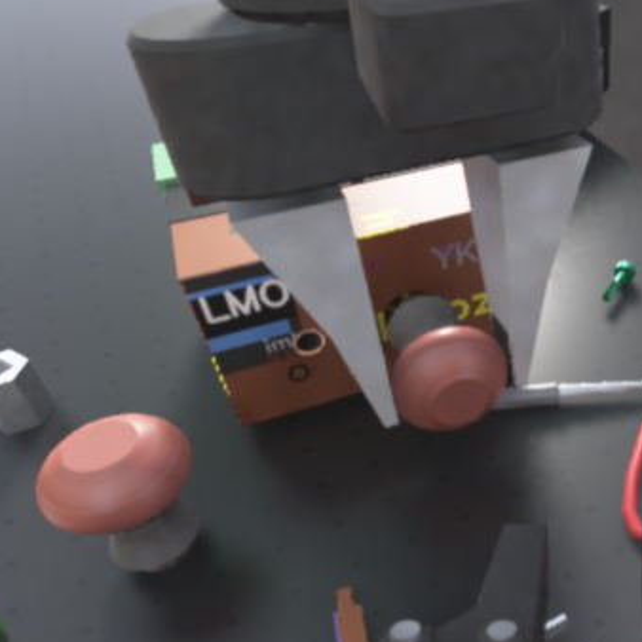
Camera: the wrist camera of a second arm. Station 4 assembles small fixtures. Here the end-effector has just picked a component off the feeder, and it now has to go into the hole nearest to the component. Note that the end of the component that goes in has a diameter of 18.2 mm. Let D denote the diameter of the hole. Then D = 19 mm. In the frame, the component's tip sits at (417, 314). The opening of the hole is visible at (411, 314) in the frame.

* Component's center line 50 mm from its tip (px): (460, 401)
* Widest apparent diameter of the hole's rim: 52 px
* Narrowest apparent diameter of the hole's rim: 40 px
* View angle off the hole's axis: 39 degrees
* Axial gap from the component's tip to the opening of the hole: 1.4 mm
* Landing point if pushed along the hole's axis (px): (416, 312)
